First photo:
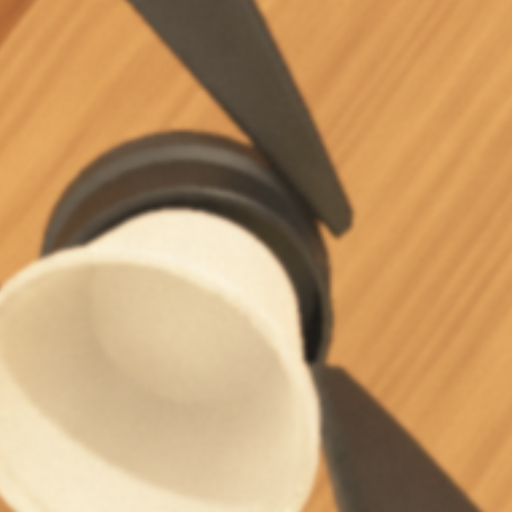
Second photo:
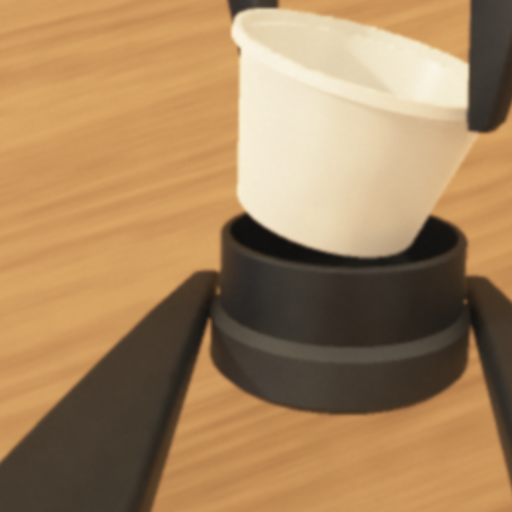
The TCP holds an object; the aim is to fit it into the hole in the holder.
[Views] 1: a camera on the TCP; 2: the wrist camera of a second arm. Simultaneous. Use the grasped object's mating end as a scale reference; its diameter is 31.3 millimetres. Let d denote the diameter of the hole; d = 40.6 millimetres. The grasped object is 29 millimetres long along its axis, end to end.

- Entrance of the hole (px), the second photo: (344, 230)
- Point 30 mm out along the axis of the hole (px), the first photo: (192, 436)
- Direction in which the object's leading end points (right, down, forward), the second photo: [-0.28, 0.92, 0.29]
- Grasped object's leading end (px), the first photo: (189, 311)
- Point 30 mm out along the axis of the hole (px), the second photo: (351, 61)
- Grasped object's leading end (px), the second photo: (326, 210)
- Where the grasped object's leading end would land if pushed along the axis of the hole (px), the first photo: (188, 298)
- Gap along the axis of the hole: 4.4 mm
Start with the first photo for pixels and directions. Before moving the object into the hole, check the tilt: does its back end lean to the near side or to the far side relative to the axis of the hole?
Far side
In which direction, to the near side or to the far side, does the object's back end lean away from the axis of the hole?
Far side
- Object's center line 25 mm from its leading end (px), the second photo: (366, 75)
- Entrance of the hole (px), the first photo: (186, 327)
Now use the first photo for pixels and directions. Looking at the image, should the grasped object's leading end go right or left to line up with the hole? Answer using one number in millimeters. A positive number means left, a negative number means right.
0.5
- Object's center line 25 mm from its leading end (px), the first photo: (140, 405)
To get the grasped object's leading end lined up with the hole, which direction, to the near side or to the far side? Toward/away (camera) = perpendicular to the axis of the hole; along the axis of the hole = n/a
Far side
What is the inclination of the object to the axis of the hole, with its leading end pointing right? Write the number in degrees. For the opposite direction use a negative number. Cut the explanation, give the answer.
16
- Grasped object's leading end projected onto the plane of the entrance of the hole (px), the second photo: (325, 235)
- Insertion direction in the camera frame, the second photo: [-0.05, 0.99, 0.17]
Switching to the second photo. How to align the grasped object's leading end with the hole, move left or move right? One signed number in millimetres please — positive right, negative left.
3.3
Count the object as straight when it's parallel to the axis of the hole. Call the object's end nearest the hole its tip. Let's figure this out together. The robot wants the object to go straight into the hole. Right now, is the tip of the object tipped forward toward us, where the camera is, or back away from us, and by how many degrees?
Back away from us, 8 degrees.
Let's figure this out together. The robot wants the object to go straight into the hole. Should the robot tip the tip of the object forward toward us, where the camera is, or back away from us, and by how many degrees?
Forward toward us, 8 degrees.
